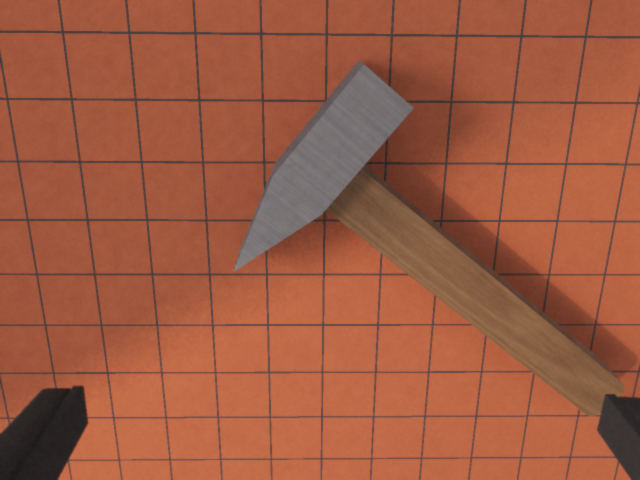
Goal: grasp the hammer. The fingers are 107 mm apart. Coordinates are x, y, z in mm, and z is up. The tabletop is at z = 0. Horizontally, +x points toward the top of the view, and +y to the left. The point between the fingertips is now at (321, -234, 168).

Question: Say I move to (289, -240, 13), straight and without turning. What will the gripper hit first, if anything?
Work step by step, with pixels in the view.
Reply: Path of the gripper's tip: (346, 407) to (338, 265)
Height above the table: 168 mm to 13 mm
After 152 mm, a finger hits the hammer at (457, 279).
Answer: The hammer

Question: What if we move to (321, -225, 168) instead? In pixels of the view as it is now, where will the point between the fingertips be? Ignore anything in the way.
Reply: (300, 408)

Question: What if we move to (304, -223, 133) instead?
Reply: (297, 385)

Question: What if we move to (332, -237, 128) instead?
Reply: (348, 283)

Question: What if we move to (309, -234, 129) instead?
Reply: (337, 361)
